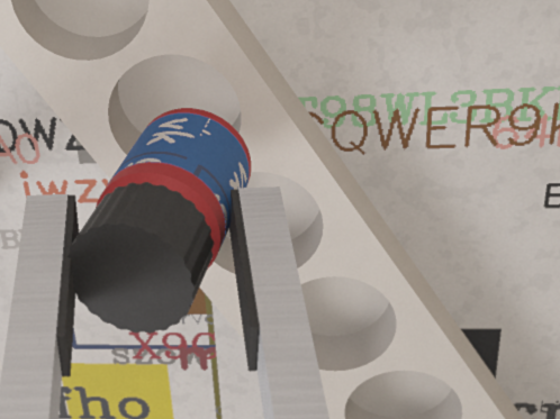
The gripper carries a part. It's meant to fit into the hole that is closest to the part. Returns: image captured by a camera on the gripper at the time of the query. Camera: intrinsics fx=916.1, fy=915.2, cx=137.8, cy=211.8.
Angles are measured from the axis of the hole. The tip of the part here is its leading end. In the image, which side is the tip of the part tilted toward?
Right
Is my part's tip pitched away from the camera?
No.
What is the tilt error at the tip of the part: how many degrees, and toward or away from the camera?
3° toward the camera
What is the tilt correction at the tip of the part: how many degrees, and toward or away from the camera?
3° away from the camera
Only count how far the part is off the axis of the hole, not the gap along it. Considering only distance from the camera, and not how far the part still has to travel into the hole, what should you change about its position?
Move it closer to the camera
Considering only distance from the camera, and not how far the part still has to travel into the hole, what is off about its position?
It is too far from the camera
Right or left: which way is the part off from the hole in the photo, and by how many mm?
Right, 5.7 mm
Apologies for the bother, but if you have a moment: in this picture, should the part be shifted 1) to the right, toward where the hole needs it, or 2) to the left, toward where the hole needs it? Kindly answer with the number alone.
2
